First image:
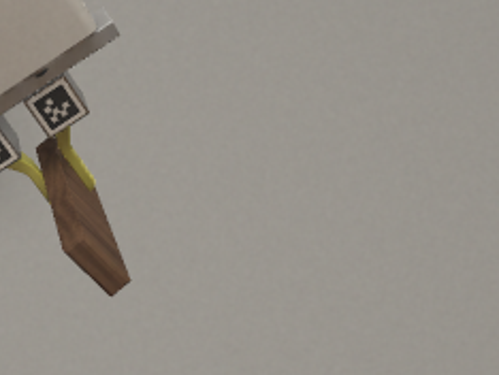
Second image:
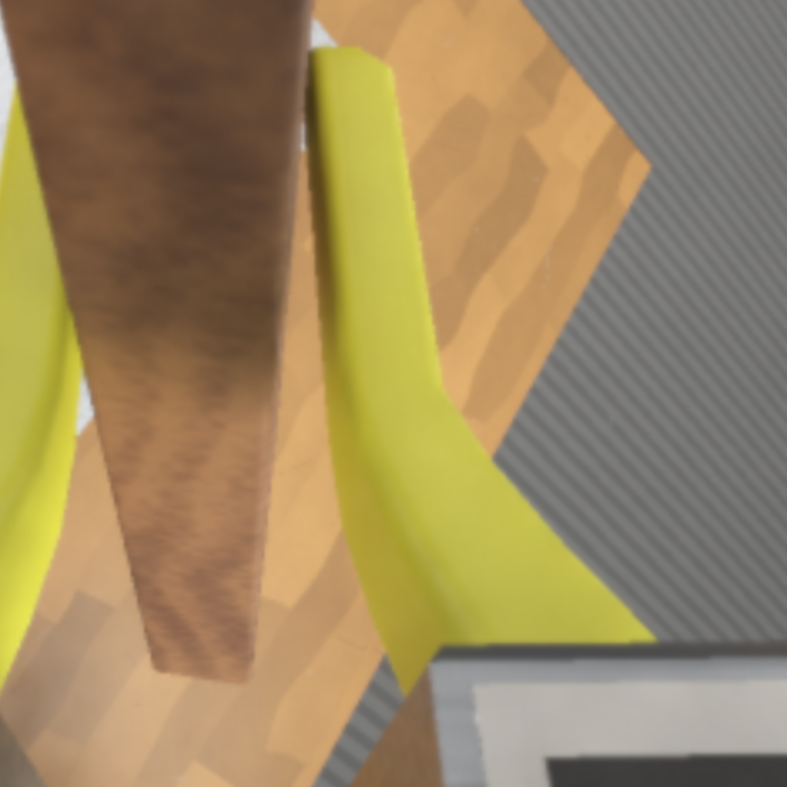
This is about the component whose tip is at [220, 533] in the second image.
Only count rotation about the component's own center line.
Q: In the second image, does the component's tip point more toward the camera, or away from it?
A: Away

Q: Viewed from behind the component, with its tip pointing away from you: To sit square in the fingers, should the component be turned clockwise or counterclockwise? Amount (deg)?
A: 8° counterclockwise

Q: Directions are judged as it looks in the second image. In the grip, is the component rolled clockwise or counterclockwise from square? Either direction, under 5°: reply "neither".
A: Clockwise

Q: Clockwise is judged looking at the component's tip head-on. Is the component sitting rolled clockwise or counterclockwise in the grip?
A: Counterclockwise

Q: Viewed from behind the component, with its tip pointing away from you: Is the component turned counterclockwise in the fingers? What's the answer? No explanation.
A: No
